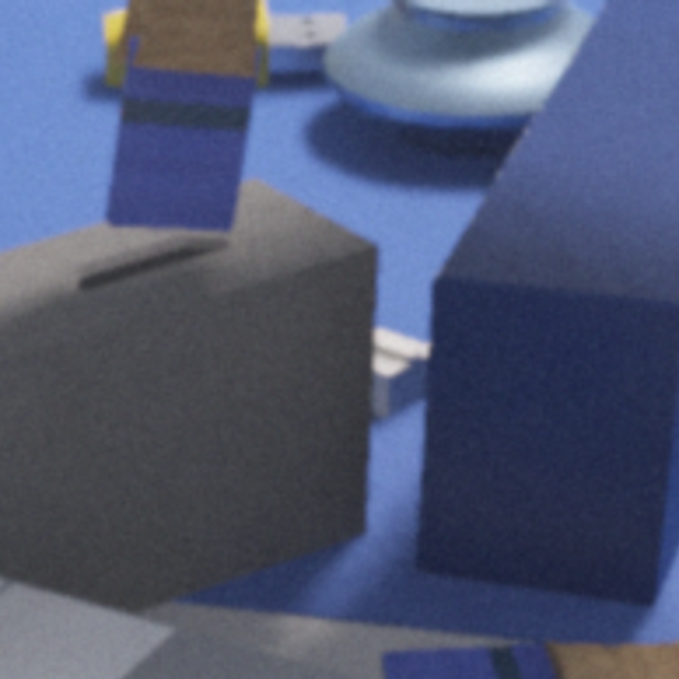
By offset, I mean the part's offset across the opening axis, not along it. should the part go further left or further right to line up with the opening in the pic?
further left

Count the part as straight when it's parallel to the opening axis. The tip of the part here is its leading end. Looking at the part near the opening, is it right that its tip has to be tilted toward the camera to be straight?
No

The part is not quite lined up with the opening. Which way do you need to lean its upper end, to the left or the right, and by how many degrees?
To the left, 8°

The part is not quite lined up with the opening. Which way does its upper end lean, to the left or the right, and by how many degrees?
To the right, 8°

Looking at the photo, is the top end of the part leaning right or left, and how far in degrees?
Right, 8°

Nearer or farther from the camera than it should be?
nearer

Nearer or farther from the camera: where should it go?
farther
